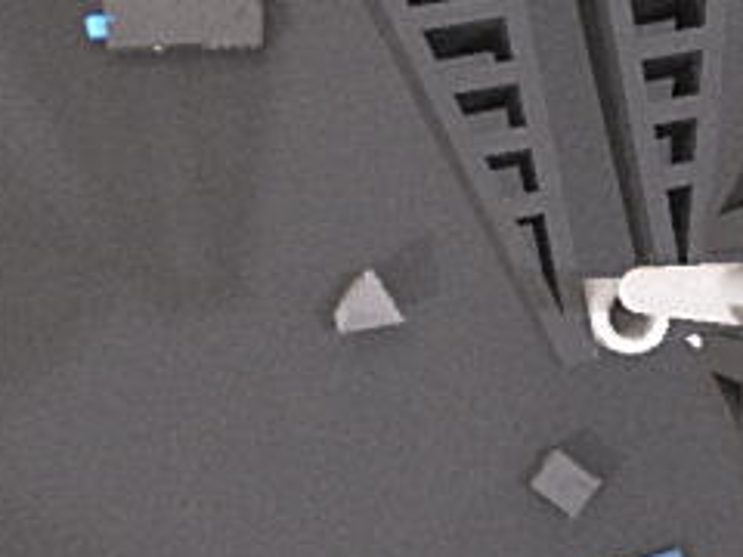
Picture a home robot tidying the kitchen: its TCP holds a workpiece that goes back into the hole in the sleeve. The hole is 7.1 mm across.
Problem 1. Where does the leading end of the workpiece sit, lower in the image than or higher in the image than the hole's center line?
Higher
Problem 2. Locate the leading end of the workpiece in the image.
(641, 290)
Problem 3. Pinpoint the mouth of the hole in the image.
(631, 315)
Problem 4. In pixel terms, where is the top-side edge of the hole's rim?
(631, 292)
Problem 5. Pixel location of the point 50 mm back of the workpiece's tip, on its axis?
(734, 293)
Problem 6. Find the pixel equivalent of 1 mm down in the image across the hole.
6.5
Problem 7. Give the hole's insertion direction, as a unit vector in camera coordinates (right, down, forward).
[-0.16, 0.01, 0.99]
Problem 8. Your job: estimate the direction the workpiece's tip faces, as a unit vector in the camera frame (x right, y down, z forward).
[-0.16, 0.01, 0.99]
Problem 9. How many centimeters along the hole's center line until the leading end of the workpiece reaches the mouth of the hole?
Unclear when looking along the axis: about 0 to 0.8 cm. A side view would help.
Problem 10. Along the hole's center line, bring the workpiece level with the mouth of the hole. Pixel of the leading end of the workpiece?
(634, 290)
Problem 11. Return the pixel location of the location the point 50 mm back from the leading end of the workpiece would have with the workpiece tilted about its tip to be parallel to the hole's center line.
(734, 293)
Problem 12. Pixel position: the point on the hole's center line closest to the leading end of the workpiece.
(638, 316)
